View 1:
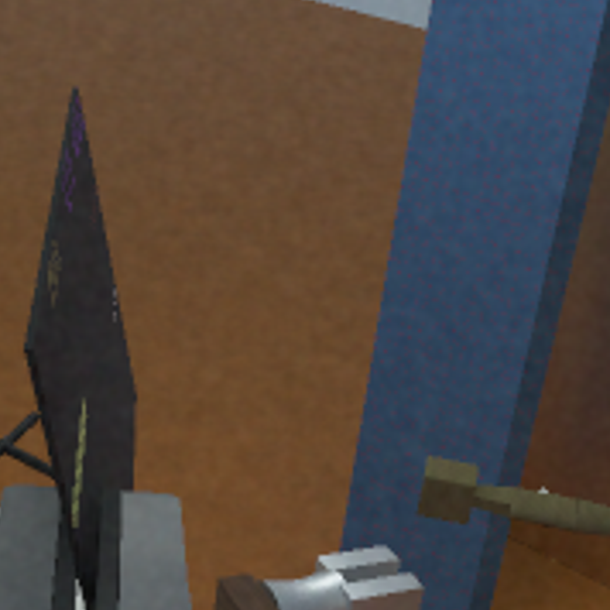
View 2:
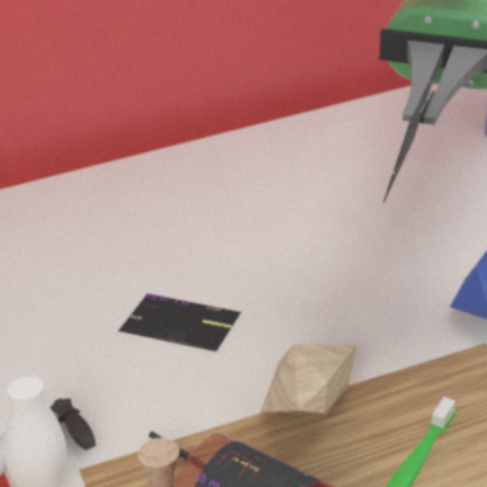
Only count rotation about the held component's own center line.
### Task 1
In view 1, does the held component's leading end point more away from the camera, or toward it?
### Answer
Away
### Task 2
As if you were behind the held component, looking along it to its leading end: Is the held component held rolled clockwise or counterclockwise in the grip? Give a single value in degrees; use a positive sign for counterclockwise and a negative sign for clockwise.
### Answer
+13
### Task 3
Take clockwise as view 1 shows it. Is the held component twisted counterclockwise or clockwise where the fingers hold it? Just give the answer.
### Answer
Counterclockwise
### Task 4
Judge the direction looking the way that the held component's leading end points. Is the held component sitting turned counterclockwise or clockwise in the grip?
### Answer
Counterclockwise
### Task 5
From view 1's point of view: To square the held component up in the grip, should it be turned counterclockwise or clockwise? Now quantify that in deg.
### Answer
Clockwise, 13 degrees
